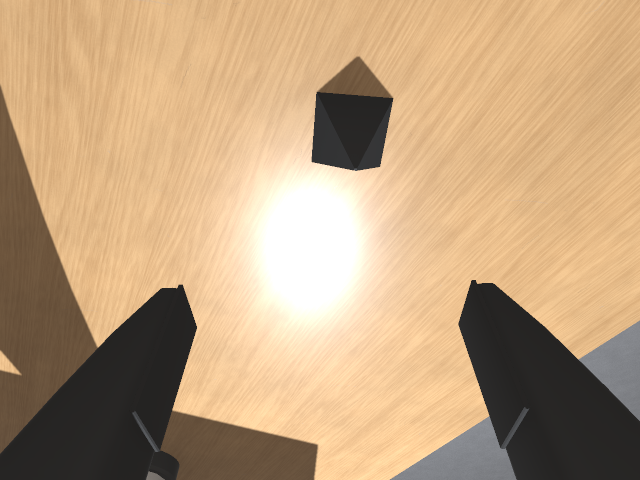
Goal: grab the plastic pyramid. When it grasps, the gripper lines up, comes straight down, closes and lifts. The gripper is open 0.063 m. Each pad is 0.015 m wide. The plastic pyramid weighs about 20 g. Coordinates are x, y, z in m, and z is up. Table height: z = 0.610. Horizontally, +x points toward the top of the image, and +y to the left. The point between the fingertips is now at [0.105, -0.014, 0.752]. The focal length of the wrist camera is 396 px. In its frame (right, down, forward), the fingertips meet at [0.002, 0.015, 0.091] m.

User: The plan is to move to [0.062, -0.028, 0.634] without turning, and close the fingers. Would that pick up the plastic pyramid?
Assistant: No.

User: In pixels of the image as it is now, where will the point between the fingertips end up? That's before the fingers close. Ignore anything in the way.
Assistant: [349, 190]

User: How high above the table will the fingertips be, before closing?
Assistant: 0.024 m
